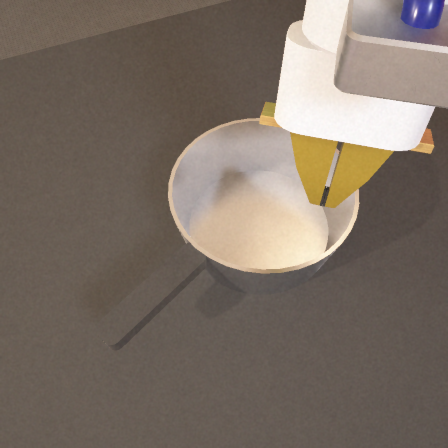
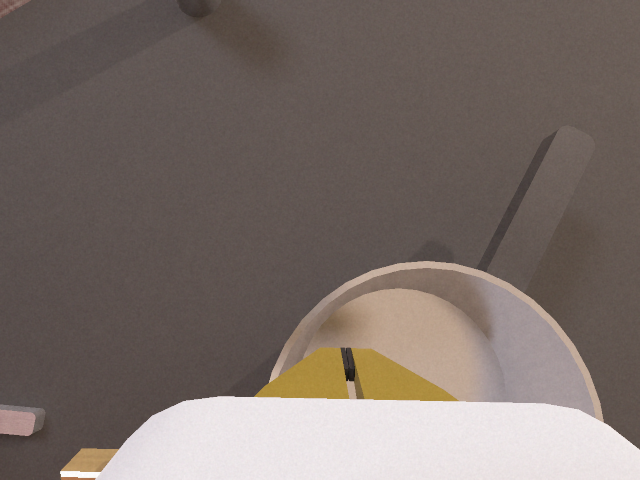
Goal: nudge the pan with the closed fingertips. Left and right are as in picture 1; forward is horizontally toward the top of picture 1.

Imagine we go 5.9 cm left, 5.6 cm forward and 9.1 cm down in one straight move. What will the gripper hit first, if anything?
Nothing
